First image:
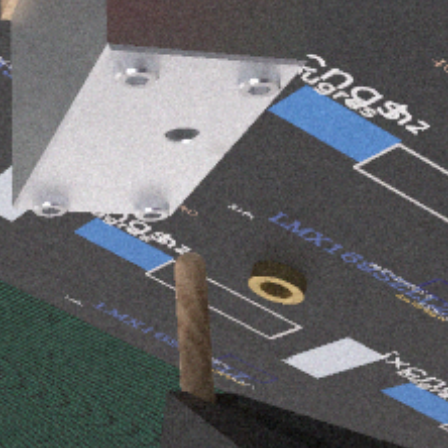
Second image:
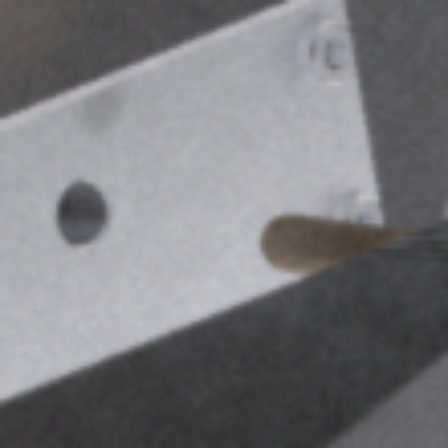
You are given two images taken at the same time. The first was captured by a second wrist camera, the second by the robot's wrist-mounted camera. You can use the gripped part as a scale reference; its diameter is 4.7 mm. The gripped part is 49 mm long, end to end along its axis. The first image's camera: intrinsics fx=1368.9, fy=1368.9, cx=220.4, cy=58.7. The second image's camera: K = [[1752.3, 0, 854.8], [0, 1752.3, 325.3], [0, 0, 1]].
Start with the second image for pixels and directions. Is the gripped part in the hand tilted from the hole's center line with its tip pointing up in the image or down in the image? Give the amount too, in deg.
0 deg
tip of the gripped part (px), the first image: (189, 252)
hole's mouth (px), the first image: (182, 135)
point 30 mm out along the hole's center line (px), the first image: (194, 326)
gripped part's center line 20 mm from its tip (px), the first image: (197, 387)
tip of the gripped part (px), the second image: (267, 239)
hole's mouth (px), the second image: (84, 214)
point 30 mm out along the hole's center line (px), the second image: (382, 257)
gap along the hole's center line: 19 mm
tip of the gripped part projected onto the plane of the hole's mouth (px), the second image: (85, 213)
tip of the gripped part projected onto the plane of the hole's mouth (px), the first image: (182, 135)
